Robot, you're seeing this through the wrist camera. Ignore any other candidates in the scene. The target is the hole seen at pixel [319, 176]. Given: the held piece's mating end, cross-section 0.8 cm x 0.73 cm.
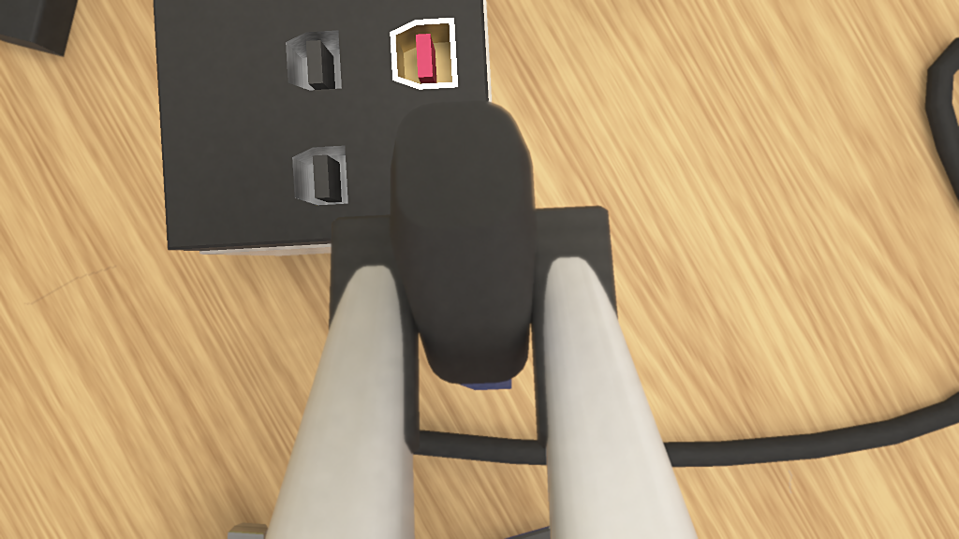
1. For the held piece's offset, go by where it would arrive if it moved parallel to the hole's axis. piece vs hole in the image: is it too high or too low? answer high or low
low

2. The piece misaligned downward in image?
Yes

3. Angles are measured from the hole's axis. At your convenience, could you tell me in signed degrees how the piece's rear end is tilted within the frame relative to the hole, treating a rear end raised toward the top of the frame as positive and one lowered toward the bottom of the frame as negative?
+22°

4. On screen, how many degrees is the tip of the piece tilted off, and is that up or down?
22°, down

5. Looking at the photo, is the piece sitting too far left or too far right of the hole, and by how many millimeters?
Too far right, 24.4 mm

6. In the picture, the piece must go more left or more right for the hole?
More left

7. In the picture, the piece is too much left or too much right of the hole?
Too much right
